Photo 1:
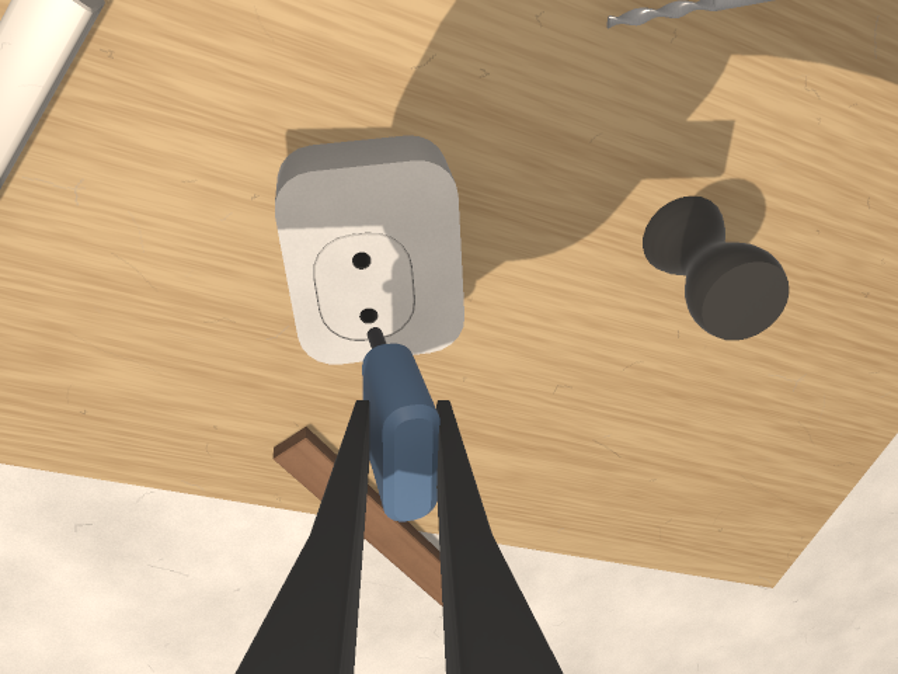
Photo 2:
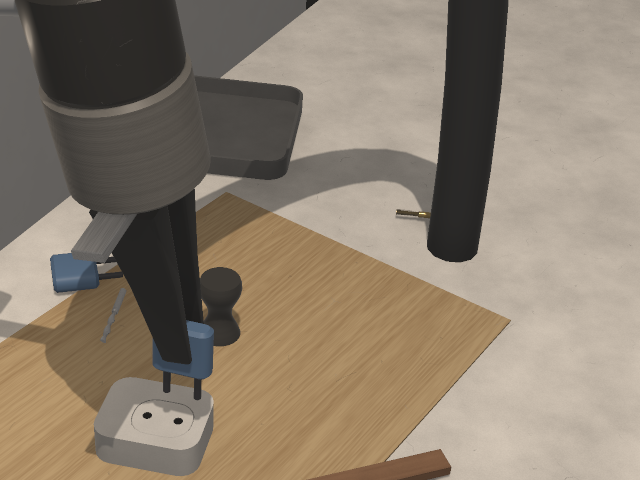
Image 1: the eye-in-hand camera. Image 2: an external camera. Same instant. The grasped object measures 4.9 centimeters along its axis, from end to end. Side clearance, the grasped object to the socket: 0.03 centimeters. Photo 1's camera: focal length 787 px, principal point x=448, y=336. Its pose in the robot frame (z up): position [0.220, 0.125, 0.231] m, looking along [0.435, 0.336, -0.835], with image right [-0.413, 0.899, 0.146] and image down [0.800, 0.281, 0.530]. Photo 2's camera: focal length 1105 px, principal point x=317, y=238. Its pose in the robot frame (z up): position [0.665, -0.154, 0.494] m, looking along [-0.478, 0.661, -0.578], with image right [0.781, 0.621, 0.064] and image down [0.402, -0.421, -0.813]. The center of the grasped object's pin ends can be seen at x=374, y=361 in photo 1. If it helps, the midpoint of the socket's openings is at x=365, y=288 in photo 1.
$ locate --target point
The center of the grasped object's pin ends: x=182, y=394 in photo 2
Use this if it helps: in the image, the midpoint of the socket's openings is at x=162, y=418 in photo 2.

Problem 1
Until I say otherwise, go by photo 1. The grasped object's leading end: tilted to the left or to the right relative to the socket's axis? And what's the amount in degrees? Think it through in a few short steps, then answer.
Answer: Leading end at x=374, y=361
30 mm back along its center line: x=396, y=423
If it were straight, that would be at x=382, y=427
The difference has a component of 14.1 px to the right
At about 3.95 px/mm, that's 14.1 / 3.95 = 3.6 mm
Its rear end leans asin(3.6 / 30) = 7° that way, so its leading end points to the left
Answer: Left, 7 degrees
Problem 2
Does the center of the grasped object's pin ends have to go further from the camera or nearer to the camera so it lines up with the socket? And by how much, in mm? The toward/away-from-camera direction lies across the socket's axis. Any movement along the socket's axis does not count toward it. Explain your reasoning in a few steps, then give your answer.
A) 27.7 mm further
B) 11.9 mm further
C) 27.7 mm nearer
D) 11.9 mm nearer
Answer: Photo 1: leading end at x=374, y=361, socket at x=365, y=288
Photo 2: leading end at x=182, y=394, socket at x=162, y=418
Let g be the gap along the axis, d the offset away from photo 1's camera, and s the offset to the right in photo 1
s ≈ 0.2 mm
In photo 1 it looks 20.9 mm out along the axis: 0.48 g + 0.88 d = 20.9
In photo 2 it looks 12.9 mm out along the axis: 0.71 g - 0.22 d + 0.67 s = 12.9
Solving: g = 21.7 mm, d = 11.9 mm
Answer: D
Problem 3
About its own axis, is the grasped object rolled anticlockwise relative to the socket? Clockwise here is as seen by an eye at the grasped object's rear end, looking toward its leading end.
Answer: No
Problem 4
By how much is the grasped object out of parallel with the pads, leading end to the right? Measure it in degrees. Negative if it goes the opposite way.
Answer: -13
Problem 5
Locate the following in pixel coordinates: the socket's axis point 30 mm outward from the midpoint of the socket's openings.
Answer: x=371, y=342
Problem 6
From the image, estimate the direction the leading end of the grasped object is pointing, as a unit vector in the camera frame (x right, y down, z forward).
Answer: [-0.26, -0.50, 0.83]
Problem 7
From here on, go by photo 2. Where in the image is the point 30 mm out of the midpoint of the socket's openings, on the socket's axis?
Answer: x=161, y=380
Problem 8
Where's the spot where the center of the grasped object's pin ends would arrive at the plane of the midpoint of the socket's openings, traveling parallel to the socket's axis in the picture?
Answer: x=182, y=421
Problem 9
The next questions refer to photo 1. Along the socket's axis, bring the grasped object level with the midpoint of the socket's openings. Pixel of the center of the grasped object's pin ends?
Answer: x=370, y=322
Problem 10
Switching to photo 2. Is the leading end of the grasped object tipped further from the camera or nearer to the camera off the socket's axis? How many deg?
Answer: Nearer, 7 degrees
